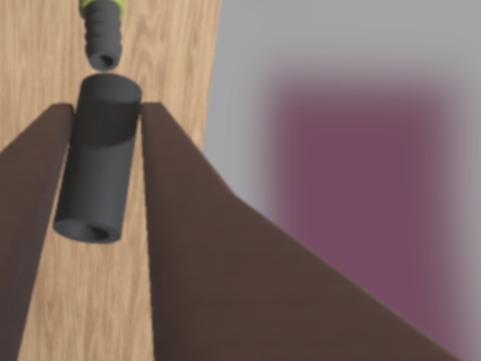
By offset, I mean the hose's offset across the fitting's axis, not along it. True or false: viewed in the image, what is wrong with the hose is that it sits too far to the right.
True
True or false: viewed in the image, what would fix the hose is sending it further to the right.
False
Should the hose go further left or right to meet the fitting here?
left
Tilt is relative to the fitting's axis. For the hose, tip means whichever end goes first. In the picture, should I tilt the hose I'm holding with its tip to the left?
Yes
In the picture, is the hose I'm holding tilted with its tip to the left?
No
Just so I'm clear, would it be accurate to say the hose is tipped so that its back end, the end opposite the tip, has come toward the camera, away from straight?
No
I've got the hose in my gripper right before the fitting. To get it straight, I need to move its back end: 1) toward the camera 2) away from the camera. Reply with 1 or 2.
1
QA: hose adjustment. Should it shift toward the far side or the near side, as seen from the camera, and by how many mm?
Near side, 1 mm
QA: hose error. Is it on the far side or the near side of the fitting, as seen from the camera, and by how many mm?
Far side, 1 mm
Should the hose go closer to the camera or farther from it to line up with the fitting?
Closer
